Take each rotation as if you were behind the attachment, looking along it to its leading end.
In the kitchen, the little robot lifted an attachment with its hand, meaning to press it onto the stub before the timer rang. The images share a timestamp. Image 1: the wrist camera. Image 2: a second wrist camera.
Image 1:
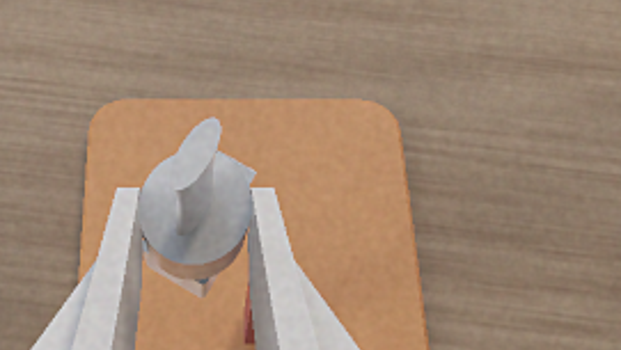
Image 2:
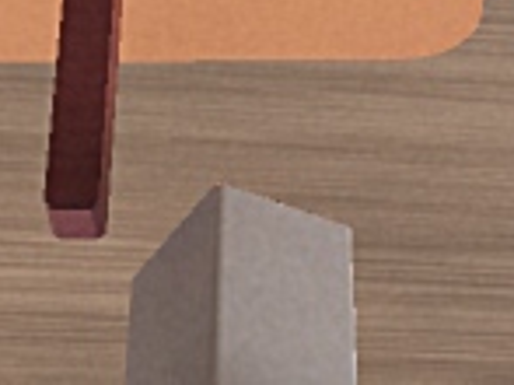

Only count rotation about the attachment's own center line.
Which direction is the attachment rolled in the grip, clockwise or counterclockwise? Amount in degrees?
clockwise, 30°
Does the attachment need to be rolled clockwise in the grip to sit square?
no
